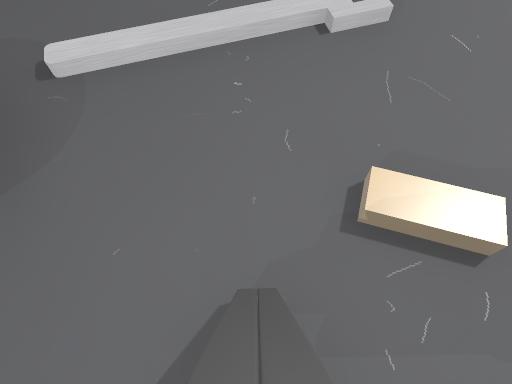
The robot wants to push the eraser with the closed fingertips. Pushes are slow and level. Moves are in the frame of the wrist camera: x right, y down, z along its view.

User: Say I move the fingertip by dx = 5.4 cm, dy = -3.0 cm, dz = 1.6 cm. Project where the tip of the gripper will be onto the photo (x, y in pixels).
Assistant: (396, 206)

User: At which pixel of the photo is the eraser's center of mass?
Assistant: (429, 209)

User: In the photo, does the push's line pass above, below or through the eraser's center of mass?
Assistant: Above it

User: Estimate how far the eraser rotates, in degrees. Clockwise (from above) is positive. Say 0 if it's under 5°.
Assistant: 19
